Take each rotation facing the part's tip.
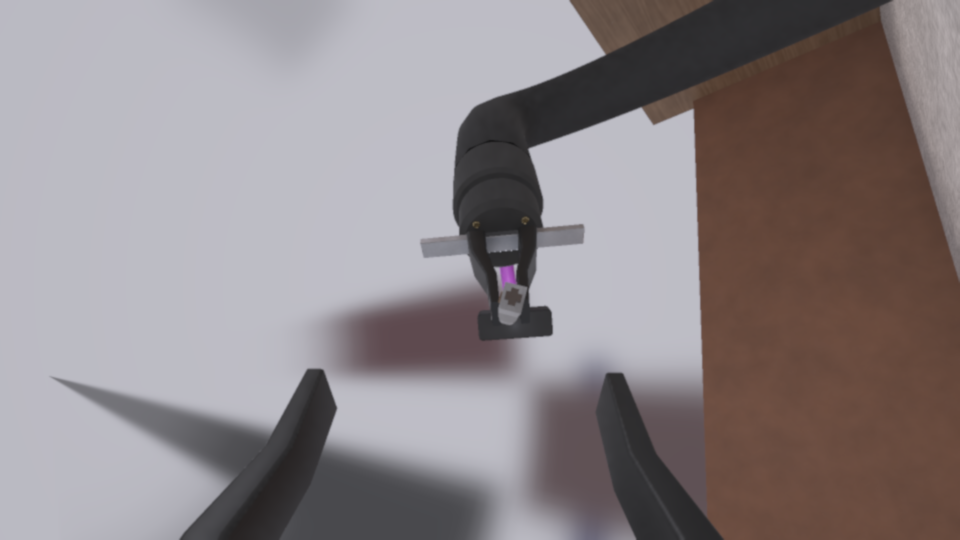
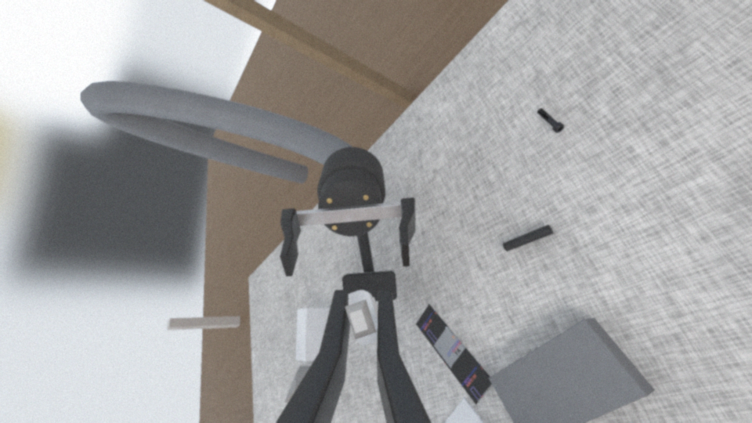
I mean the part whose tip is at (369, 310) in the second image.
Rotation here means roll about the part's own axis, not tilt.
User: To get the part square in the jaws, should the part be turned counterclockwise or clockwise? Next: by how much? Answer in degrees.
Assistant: Counterclockwise, 19°

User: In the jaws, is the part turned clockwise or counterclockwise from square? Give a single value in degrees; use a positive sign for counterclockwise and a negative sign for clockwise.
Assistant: -19
